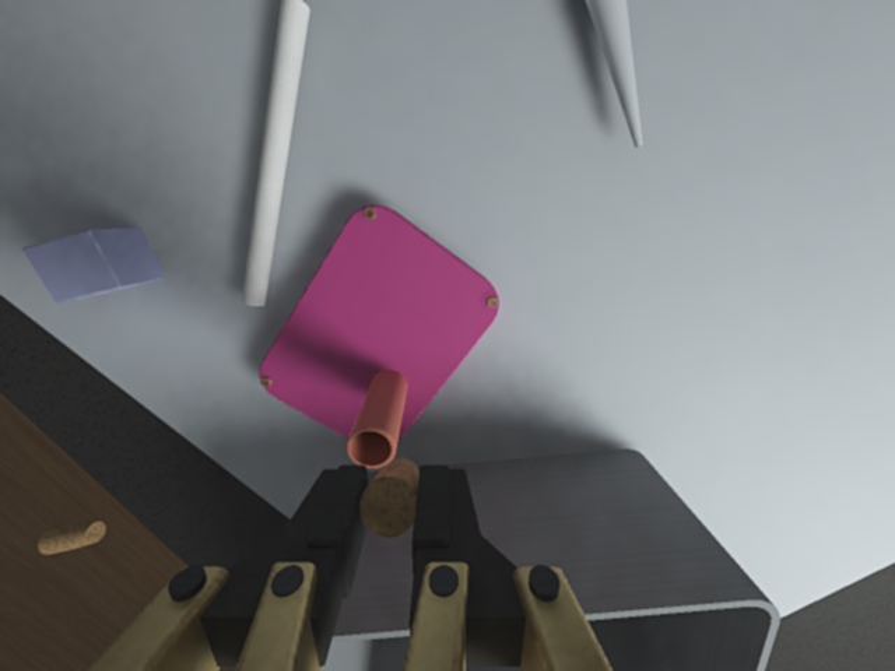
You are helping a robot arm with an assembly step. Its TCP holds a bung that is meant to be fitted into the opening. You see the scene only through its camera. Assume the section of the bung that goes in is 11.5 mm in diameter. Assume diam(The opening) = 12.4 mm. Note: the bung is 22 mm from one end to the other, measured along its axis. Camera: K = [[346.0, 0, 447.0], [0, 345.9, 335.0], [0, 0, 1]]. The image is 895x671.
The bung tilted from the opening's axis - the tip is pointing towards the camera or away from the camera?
Away
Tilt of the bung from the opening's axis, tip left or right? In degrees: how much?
6° right
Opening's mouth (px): [370, 448]
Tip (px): [401, 475]
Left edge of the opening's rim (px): [350, 445]
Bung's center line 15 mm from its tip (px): [393, 494]
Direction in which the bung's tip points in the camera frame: [-0.01, 0.11, 0.99]
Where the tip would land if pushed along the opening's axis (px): [405, 450]
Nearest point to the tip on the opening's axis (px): [363, 473]
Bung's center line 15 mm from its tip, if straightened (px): [395, 521]
